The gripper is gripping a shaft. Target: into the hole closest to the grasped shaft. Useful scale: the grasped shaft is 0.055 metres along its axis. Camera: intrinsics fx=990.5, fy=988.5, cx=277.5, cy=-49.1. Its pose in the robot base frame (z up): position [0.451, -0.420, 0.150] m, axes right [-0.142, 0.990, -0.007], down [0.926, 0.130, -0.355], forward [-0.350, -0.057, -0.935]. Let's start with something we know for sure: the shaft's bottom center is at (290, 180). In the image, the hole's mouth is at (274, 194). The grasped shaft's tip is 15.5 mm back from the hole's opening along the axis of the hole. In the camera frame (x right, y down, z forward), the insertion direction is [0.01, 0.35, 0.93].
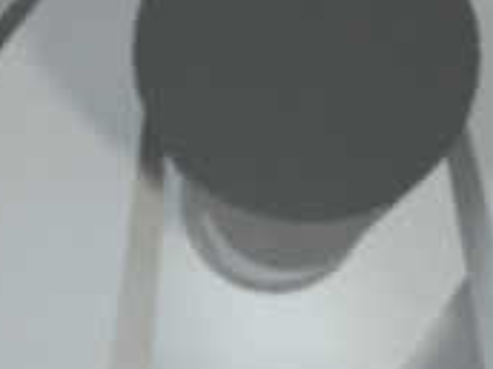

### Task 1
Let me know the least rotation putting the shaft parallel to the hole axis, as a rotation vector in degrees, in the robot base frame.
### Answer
[1, 0, 0]

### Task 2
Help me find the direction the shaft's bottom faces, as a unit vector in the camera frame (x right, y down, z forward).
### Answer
[0.00, 0.35, 0.94]

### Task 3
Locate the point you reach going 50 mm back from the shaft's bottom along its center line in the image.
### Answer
(303, 64)

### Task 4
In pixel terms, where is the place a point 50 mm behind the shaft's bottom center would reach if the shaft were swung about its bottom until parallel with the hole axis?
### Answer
(294, 57)

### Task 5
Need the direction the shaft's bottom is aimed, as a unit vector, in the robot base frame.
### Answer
[-0.01, -0.01, -1.00]

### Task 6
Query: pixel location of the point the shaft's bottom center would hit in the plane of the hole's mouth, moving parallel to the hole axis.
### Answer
(289, 198)

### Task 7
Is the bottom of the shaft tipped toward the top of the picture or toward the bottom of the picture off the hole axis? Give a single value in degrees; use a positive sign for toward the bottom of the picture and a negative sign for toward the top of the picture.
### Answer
0

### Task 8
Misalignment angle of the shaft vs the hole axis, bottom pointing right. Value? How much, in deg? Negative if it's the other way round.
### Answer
-1

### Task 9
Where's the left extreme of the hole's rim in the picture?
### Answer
(191, 194)

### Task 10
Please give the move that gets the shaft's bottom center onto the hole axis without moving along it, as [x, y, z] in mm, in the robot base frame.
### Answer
[-0.2, -1.9, 0.0]

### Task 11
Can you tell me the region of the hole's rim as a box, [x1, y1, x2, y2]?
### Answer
[191, 112, 357, 281]
